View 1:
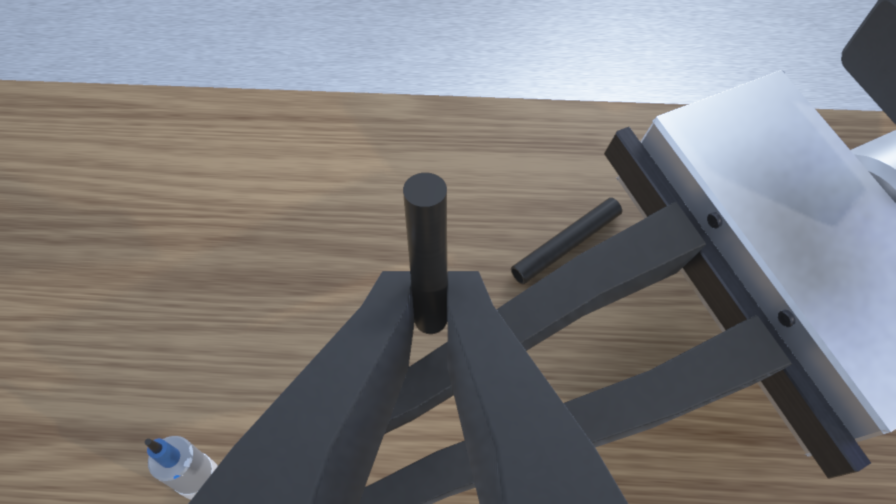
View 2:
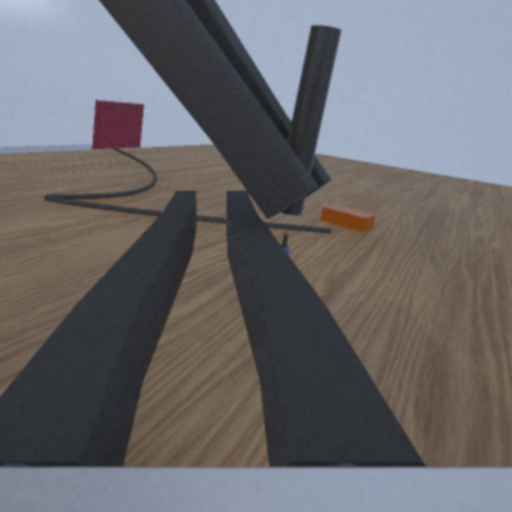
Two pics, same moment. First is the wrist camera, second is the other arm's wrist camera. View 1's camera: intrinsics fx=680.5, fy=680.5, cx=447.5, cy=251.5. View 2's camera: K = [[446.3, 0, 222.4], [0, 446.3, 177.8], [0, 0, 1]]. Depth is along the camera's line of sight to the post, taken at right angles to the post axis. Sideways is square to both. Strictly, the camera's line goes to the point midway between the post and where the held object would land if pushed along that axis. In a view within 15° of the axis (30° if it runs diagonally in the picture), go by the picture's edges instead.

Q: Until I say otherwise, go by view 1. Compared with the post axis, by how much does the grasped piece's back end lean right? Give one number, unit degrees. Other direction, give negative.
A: 2
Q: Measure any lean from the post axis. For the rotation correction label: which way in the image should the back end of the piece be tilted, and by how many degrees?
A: Left, 2°
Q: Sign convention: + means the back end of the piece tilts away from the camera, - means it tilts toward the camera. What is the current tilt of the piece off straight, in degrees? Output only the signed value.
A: +3
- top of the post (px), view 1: [147, 441]
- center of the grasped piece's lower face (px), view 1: [430, 320]
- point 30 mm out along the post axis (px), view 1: [101, 408]
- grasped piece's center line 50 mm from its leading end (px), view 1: [425, 200]
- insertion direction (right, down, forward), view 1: [0.00, 0.51, 0.86]
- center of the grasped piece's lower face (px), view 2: [287, 211]
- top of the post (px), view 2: [286, 233]
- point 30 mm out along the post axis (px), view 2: [295, 173]
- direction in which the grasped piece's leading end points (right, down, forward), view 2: [-0.17, 0.97, 0.19]
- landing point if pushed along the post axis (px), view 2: [273, 304]
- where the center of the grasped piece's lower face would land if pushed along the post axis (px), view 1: [433, 362]
